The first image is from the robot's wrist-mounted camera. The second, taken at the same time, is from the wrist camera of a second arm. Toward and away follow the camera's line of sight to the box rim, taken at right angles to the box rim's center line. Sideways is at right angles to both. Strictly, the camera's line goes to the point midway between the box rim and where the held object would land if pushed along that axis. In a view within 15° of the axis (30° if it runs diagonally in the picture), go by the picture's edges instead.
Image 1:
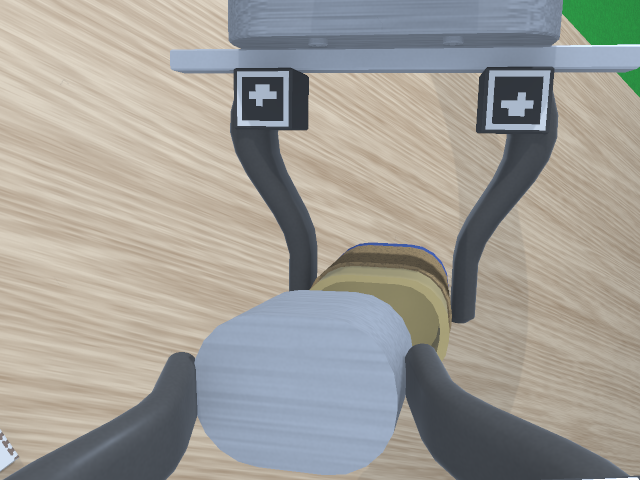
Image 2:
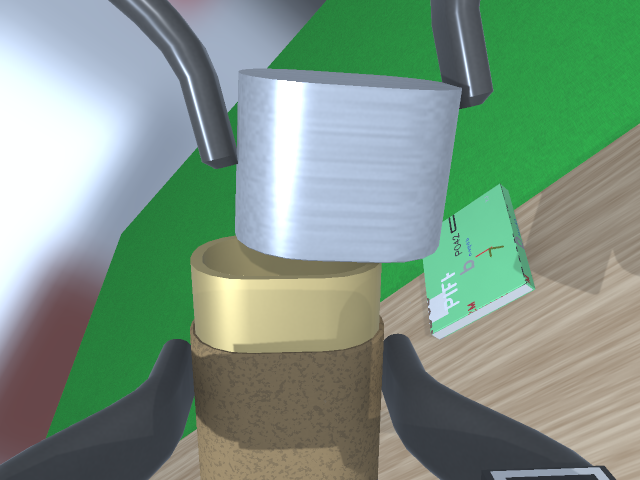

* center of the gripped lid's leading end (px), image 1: (328, 352)
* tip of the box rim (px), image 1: (371, 329)
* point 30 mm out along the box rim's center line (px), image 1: (357, 366)
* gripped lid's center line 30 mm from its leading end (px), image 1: (295, 389)
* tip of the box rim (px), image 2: (286, 253)
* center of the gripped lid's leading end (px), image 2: (336, 234)
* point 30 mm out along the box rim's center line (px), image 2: (284, 108)
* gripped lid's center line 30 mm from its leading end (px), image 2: (348, 95)
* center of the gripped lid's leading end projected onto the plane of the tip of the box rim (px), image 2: (336, 243)
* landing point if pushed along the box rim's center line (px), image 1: (329, 350)

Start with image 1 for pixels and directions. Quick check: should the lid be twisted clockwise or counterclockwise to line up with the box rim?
clockwise

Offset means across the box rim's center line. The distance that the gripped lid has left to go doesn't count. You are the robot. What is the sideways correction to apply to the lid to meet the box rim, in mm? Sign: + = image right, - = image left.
+7.5 mm

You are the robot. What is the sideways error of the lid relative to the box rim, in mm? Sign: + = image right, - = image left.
-7.5 mm

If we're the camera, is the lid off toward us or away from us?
away from us

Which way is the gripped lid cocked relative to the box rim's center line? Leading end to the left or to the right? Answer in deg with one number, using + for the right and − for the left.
4

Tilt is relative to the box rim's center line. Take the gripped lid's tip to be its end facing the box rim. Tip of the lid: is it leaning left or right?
Right.

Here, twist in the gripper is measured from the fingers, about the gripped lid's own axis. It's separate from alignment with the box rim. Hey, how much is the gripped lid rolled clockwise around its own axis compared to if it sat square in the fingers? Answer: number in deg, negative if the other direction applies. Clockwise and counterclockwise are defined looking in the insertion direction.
1
